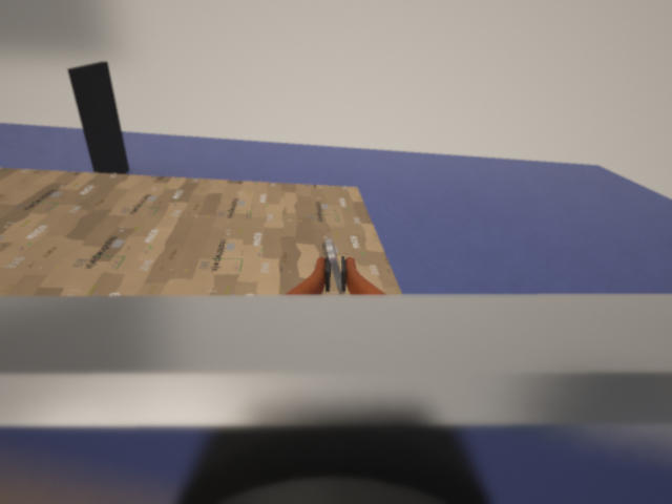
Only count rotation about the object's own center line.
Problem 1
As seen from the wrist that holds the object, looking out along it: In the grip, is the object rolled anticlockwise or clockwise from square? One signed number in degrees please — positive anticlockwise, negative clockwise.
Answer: 15
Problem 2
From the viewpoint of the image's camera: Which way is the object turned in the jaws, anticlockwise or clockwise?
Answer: Anticlockwise
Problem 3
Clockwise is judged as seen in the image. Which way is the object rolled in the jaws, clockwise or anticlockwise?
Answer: Anticlockwise
